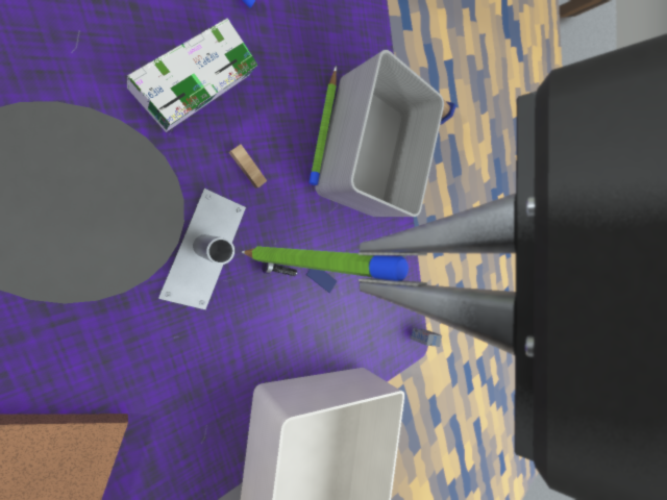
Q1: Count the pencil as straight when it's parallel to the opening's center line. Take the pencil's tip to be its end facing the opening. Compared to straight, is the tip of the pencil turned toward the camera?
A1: Yes
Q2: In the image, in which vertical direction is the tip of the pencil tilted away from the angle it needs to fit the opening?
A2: Down
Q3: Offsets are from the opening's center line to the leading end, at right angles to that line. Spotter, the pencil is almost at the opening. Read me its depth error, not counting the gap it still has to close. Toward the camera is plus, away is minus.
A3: -5.7 mm
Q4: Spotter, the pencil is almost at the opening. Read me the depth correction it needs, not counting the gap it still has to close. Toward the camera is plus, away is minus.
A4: +5.7 mm
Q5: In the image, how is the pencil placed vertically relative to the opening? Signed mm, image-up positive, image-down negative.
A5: +3.6 mm
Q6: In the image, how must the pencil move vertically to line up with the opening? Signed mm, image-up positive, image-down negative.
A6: -3.6 mm
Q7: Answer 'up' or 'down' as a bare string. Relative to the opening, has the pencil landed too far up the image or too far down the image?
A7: up
